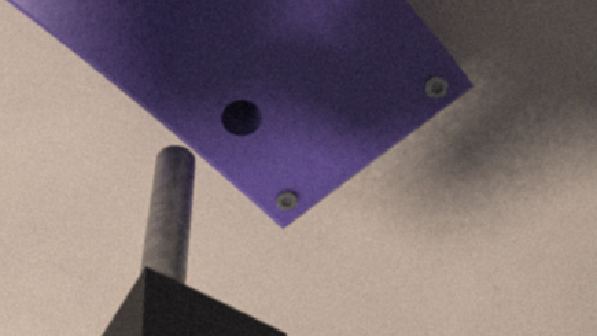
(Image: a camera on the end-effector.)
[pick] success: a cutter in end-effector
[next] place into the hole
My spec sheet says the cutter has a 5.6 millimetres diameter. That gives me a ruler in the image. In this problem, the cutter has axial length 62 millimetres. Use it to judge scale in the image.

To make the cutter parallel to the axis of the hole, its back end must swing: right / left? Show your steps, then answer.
Leading end at (176, 158)
20 mm back along its center line: (165, 255)
If it were straight, that would be at (172, 239)
The difference has a component of 8.4 px left
At about 8.26 px/mm, that's 8.4 / 8.26 = 1.0 mm
Its back end leans asin(1.0 / 20) = 3° that way, so its leading end points right
=> right
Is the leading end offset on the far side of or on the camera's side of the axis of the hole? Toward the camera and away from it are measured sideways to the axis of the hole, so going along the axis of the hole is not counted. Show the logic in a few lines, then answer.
Leading end at (176, 158), hole at (241, 118)
Gap along the axis ≈ 24.1 mm
Pushed straight in, it lands at (179, 91)
Its miss has a component of 28.7 px towards the camera
Scale that way ≈ 5.24 px/mm
Offset = 28.7 / 5.24 = 5.5 mm
=> camera's side
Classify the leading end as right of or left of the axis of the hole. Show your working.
Leading end at (176, 158), hole at (241, 118)
Gap along the axis ≈ 24.1 mm
Pushed straight in, it lands at (179, 91)
Its miss has a component of 61.1 px left
Scale that way ≈ 5.9 px/mm
Offset = 61.1 / 5.9 = 10.4 mm
=> left
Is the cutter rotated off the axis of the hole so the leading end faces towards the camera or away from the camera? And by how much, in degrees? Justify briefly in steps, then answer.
If it were straight, the cutter would be seen about 29° from end-on
It's seen about 37° from end-on
Its back end leans 37 - 29 = 8° away from the camera, so its leading end points towards the camera
=> towards, 8°
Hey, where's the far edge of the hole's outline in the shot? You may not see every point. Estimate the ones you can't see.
(241, 136)
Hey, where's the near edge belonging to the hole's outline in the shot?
(241, 100)
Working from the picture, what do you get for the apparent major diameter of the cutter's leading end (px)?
32 px
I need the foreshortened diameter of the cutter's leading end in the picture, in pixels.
25 px
